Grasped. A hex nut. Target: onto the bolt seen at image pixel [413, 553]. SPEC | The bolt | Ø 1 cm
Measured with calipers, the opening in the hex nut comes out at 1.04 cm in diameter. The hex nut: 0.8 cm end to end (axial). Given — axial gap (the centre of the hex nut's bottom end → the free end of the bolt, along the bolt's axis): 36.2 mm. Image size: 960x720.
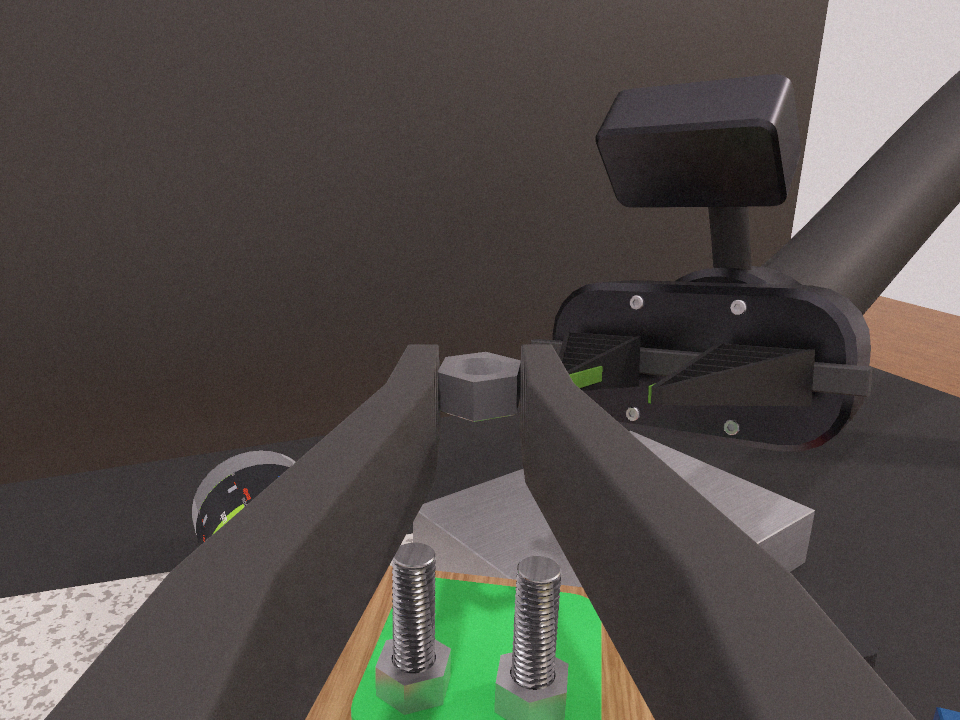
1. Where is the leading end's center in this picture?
(480, 404)
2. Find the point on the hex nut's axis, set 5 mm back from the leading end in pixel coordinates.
(480, 382)
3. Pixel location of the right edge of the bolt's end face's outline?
(435, 553)
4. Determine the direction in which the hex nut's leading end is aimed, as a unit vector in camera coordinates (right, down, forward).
[0.00, 0.94, 0.33]
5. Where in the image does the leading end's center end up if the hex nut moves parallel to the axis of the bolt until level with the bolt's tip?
(475, 554)
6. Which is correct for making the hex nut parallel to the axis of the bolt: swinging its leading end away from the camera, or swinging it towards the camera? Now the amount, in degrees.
towards, 1°
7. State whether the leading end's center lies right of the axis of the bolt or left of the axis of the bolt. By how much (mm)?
right, 13.7 mm
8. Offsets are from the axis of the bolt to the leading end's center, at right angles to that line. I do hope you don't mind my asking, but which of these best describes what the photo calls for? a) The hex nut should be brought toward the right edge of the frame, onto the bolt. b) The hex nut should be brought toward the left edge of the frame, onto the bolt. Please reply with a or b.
b
